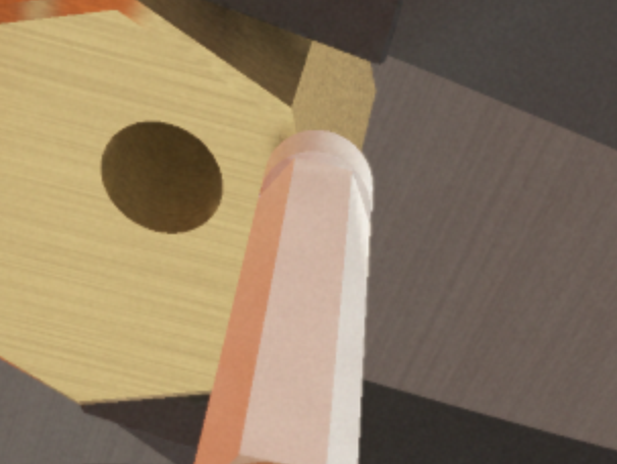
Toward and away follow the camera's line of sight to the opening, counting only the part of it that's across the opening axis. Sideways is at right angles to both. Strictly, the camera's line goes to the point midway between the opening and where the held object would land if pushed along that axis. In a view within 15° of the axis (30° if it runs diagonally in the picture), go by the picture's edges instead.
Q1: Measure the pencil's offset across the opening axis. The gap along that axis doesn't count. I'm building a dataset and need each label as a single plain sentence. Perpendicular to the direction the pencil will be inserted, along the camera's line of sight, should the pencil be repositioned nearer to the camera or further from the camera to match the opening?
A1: It should be repositioned further from the camera.
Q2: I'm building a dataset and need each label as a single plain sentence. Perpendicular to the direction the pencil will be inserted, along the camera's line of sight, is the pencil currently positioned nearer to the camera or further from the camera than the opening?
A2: It is positioned nearer to the camera.
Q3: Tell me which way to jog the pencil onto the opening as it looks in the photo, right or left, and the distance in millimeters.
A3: Left, 13.7 millimeters
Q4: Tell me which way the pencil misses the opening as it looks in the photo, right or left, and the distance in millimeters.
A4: Right, 13.7 millimeters
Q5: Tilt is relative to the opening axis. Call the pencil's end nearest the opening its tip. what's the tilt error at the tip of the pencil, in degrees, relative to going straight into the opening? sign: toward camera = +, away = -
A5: -13°
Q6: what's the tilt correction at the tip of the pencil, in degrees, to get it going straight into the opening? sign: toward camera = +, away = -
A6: +13°
